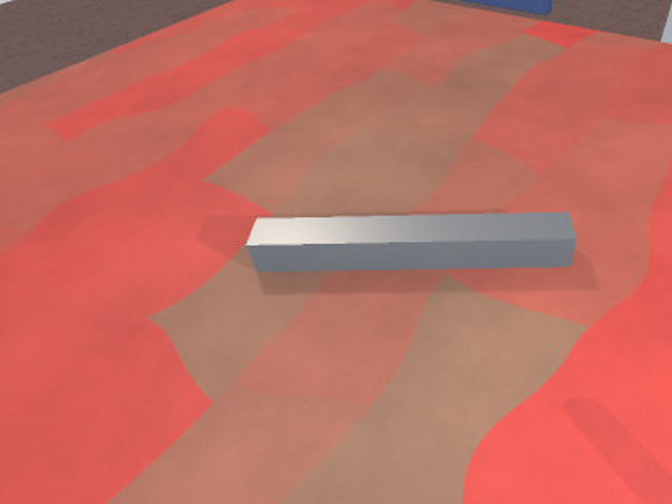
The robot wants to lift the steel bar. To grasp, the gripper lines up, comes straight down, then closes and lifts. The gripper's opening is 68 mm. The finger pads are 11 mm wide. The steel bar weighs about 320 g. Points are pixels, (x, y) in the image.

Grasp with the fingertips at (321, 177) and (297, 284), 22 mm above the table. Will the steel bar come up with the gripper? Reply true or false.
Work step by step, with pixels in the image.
Way in: clear.
Between the pads: nothing. They close 5 mm short of it.
Answer: false
